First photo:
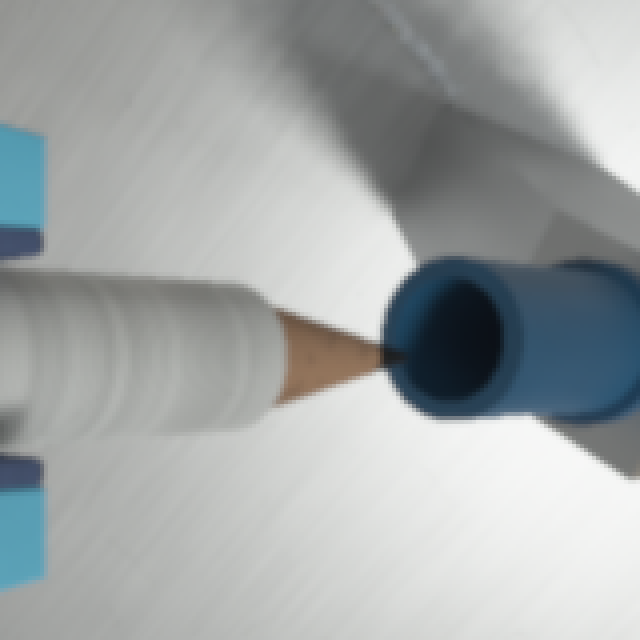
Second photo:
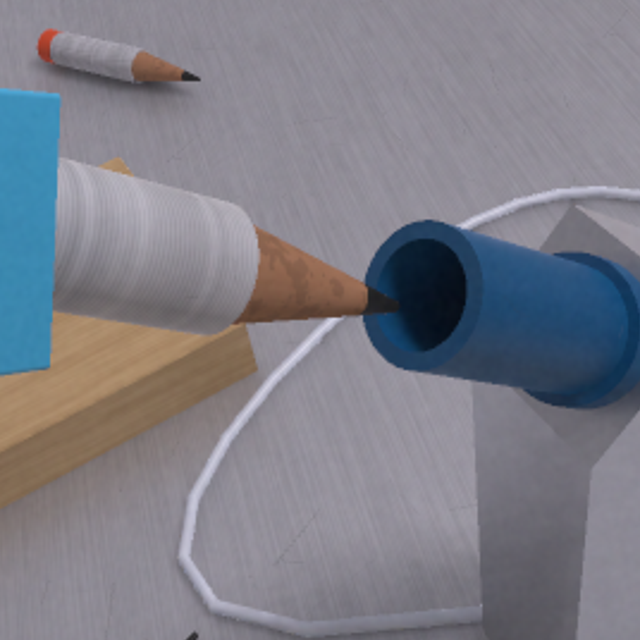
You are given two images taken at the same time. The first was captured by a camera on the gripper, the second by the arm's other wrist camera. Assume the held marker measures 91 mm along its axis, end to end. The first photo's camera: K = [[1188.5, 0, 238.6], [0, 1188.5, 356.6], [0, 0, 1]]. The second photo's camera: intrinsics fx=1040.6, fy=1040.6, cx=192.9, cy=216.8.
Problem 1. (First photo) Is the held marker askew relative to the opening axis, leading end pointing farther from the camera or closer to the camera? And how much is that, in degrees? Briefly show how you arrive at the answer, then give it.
If it were straight, the held marker would be seen about 34° from end-on
It's seen about 34° from end-on
Its rear end leans 34 - 34 = 0°
=> 0 degrees
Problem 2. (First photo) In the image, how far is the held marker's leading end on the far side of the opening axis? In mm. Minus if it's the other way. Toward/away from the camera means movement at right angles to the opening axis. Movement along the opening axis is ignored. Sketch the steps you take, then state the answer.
The first photo: leading end at [401, 357], opening at [448, 339]
The second photo: leading end at [395, 306], opening at [419, 294]
Let g be the gap along the axis, d the offset away from the first photo's camera, and s the offset downward in the first photo
s ≈ 2.3 mm
In the first photo it looks 5.8 mm out along the axis: 0.52 g + 0.85 d - 0.01 s = 5.8
In the second photo it looks 2.8 mm out along the axis: 0.64 g - 0.02 d - 0.77 s = 2.8
Solving: g = 7.2 mm, d = 2.4 mm
=> 2.4
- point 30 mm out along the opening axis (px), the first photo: [306, 336]
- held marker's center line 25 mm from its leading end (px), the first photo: [276, 357]
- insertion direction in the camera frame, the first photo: [0.66, 0.00, 0.75]
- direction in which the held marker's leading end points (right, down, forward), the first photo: [0.66, 0.00, 0.75]
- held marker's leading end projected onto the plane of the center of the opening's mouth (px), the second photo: [428, 313]
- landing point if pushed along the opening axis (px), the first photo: [432, 357]
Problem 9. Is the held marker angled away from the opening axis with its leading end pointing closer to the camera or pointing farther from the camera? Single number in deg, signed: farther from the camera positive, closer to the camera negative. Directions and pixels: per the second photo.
0
